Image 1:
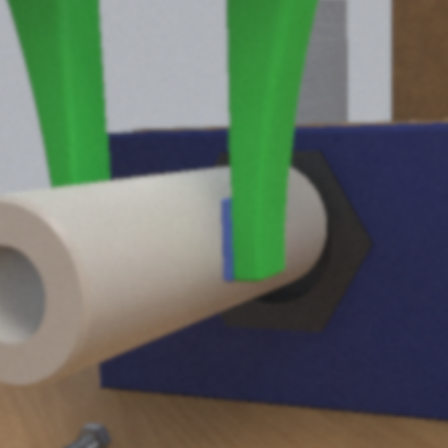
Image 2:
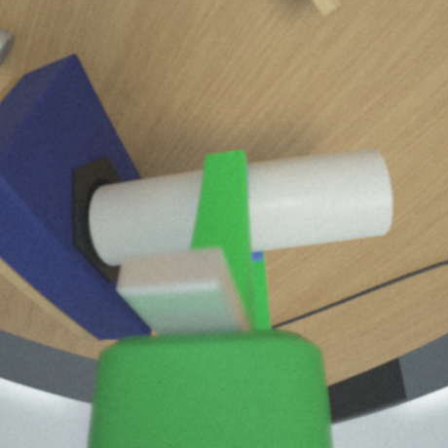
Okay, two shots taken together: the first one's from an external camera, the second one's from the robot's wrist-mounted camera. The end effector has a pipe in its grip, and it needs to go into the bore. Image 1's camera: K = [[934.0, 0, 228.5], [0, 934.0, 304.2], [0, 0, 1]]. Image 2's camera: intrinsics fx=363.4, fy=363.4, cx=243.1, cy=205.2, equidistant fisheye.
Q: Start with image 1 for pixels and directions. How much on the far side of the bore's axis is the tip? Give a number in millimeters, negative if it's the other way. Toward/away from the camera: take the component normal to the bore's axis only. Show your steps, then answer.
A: Image 1: tip at (268, 224), bore at (270, 242)
Image 2: tip at (110, 225), bore at (108, 217)
Let g be the gap along the axis, d the offset away from image 1's camera, and s the offset downward in image 1
s ≈ -4.1 mm
In image 1 it looks -0.8 mm out along the axis: 0.38 g + 0.93 d + 0.02 s = -0.8
In image 2 it looks 0.1 mm out along the axis: 0.87 g + 0.44 d + 0.22 s = 0.1
Solving: g = 1.9 mm, d = -1.6 mm
Answer: -1.6
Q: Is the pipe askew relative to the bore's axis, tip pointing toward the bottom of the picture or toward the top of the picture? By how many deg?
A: Down, 1 deg
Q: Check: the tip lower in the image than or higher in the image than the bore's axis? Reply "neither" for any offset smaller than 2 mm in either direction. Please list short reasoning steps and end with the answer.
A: Tip at (268, 224), bore at (270, 242)
Gap along the axis ≈ 1.9 mm
Pushed straight in, it lands at (271, 223)
Its miss has a component of 17.5 px toward the top of the picture
Scale that way ≈ 4.28 px/mm
Offset = 17.5 / 4.28 = 4.1 mm
Answer: Higher
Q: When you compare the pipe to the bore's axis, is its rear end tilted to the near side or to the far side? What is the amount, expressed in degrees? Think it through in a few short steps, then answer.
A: If it were straight, the pipe would be seen about 22° from end-on
It's seen about 25° from end-on
Its rear end leans 25 - 22 = 3° to the far side, so its tip points to the near side
Answer: Far side, 3 deg
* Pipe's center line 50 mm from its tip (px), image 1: (158, 253)
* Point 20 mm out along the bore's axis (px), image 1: (238, 254)
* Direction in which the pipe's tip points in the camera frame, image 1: [0.44, -0.18, 0.88]
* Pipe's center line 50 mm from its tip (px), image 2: (249, 207)
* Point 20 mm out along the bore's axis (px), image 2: (157, 208)
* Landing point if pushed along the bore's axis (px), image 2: (105, 226)
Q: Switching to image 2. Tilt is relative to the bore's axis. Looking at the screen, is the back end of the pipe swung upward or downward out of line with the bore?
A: downward
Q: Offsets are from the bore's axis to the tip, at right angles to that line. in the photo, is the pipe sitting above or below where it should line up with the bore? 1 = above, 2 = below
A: 2
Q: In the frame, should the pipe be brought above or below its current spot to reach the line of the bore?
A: Above
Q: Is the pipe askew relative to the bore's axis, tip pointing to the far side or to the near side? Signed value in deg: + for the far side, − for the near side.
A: -2
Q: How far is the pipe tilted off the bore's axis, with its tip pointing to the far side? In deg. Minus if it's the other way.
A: -2
